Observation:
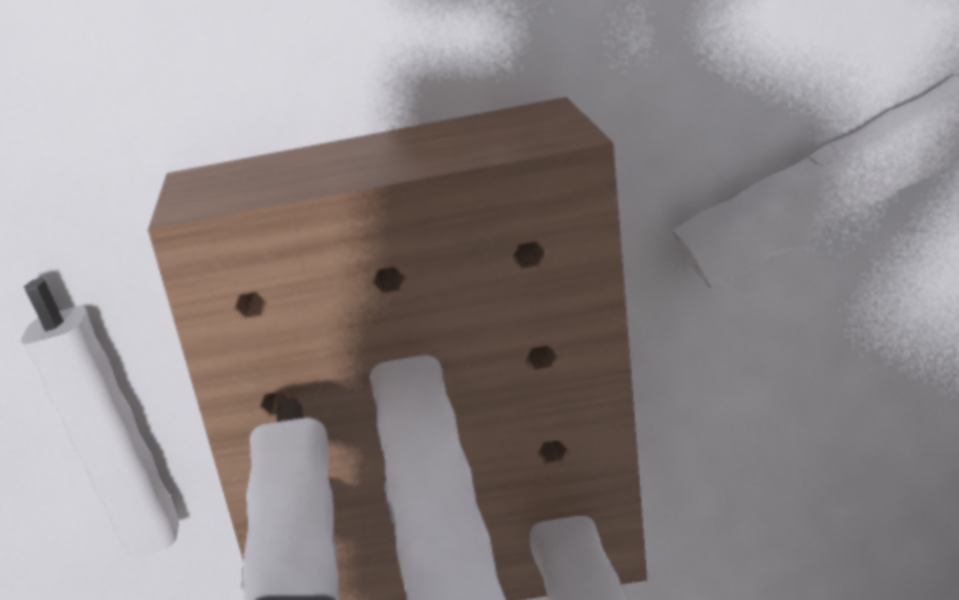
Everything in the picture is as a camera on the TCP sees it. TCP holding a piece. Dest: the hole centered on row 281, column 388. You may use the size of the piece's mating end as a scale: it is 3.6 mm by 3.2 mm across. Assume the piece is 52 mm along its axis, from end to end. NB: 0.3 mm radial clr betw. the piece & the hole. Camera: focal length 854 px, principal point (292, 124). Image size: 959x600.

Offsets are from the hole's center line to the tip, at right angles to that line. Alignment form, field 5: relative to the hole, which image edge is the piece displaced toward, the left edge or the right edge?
Left edge
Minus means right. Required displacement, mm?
-14.9 mm
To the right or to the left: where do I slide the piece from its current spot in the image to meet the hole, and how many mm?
To the right, 14.9 mm
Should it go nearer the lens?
Yes
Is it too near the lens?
No
